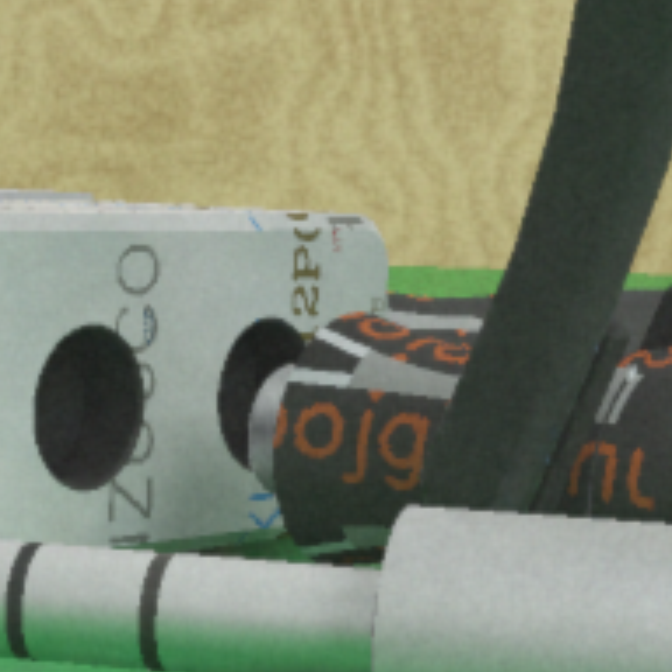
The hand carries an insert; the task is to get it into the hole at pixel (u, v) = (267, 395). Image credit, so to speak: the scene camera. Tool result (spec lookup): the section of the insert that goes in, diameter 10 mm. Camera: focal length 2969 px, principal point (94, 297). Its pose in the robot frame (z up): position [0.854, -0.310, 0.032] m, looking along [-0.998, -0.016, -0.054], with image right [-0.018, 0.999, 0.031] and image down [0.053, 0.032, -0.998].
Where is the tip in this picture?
(287, 430)
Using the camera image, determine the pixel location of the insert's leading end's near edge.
(248, 426)
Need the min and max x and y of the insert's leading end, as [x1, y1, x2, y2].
[247, 366, 325, 494]
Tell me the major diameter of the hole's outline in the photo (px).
147
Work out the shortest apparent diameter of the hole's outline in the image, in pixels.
90
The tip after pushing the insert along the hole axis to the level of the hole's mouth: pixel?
(189, 419)
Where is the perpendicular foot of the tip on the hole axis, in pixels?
(363, 405)
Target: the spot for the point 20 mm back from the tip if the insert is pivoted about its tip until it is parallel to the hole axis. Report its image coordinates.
(517, 456)
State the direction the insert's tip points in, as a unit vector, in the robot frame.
[-0.63, -0.77, 0.03]
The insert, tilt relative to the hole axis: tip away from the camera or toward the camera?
toward
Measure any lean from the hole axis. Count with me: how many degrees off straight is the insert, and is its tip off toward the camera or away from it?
2 degrees, toward the camera.
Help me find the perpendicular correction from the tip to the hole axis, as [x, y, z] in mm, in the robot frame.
[-7.0, 6.0, 1.4]
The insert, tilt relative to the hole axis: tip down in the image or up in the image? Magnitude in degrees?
2° up
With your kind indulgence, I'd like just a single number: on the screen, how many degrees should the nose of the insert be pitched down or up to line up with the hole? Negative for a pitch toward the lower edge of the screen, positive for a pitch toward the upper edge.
-2°
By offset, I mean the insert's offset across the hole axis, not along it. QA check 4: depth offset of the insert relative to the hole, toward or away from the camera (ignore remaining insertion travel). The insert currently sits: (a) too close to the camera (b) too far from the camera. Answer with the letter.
a
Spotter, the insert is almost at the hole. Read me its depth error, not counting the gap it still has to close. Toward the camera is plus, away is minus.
+9.0 mm
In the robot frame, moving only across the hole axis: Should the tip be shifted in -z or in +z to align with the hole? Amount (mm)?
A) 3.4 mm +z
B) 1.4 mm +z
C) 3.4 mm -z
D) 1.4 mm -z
B
